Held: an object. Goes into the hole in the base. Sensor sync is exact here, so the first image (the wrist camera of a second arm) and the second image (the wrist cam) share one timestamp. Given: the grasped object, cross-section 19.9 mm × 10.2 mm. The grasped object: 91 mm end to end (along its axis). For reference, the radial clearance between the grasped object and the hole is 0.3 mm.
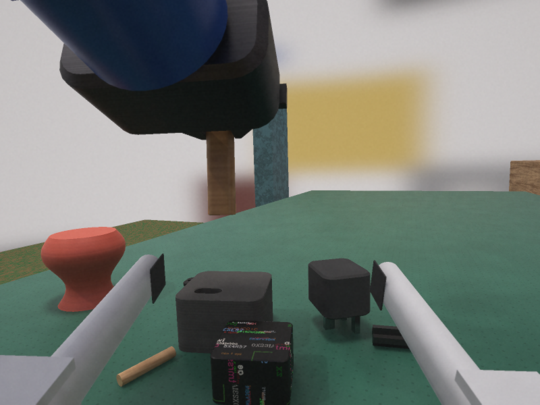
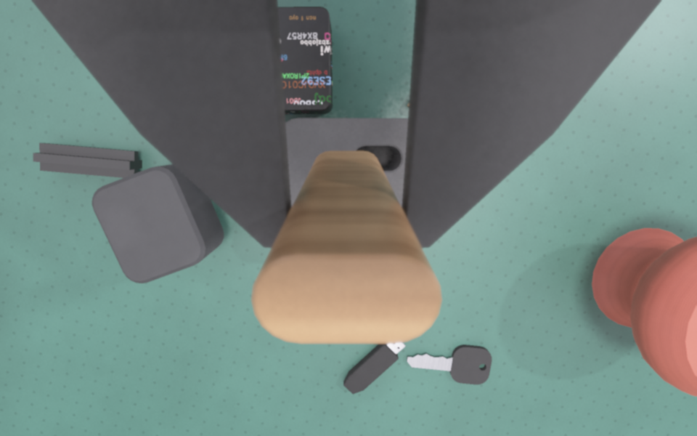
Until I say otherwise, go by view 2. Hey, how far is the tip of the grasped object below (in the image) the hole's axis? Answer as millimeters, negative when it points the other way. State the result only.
0.4

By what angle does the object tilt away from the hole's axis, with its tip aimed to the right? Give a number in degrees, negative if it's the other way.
0

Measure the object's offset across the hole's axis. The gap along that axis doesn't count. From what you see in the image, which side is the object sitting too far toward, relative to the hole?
The left

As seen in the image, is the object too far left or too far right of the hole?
Too far left

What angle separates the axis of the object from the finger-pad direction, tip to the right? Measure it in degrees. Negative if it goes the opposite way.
0

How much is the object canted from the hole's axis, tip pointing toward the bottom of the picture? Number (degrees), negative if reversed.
-5

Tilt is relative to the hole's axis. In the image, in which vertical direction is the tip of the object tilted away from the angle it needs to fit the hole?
Up
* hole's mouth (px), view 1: (208, 290)
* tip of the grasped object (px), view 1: (222, 214)
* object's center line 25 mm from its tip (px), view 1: (221, 179)
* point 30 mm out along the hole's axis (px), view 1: (206, 250)
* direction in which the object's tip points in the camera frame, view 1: [0.02, 1.00, 0.02]
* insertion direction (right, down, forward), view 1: [0.03, 0.99, 0.12]
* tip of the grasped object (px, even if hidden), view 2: (346, 167)
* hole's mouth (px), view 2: (377, 158)
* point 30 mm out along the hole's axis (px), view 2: (383, 162)
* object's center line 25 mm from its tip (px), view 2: (346, 183)
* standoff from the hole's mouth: 55.8 mm
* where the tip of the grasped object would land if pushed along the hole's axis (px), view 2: (346, 159)
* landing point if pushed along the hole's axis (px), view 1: (225, 290)

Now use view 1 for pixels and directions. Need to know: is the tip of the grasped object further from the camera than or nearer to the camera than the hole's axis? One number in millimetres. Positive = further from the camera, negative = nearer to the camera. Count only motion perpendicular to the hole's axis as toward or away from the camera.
-3.5
